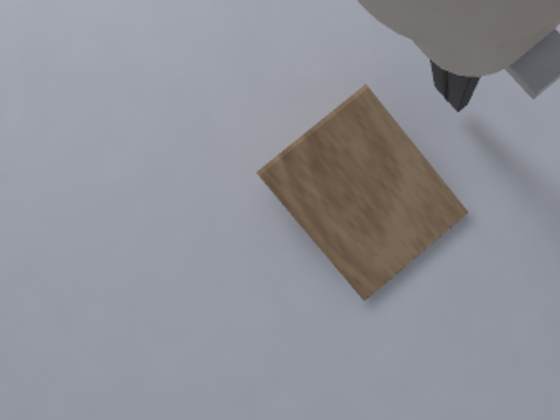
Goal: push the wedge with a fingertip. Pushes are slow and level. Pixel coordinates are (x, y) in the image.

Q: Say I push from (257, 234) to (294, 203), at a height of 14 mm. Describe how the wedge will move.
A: It slides along with almost no turn.
